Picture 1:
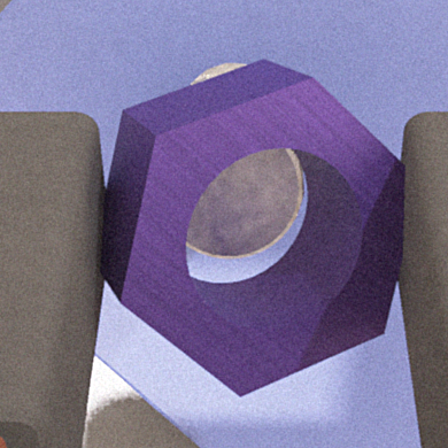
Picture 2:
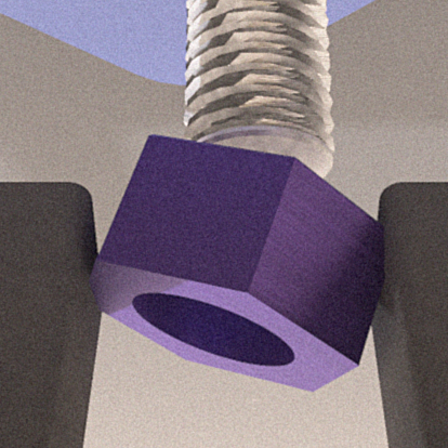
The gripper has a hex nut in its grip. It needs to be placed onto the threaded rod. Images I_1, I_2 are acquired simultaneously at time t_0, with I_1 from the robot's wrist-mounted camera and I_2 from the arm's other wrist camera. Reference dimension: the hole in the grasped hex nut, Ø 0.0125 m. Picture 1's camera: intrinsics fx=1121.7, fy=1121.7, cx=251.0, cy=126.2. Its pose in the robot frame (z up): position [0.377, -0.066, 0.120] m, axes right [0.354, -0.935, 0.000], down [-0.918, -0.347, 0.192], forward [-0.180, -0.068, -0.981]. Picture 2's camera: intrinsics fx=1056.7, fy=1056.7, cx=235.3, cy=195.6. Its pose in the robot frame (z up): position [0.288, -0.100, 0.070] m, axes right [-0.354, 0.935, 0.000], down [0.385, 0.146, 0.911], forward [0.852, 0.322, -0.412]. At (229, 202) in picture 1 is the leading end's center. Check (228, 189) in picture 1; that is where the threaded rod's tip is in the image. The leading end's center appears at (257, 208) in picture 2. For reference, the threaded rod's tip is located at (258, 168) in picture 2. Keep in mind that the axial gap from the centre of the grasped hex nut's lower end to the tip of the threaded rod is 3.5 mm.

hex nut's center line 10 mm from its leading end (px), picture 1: (275, 239)
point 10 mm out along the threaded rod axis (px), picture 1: (226, 225)
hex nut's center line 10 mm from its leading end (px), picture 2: (213, 328)
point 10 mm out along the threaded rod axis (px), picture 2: (259, 290)
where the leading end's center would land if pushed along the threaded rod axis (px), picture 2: (256, 167)
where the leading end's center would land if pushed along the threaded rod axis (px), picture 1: (230, 191)
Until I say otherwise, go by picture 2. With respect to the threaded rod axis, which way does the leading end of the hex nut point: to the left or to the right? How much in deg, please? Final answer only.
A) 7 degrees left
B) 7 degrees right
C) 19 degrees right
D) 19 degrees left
C
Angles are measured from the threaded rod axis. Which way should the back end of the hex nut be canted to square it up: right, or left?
It should be canted right.
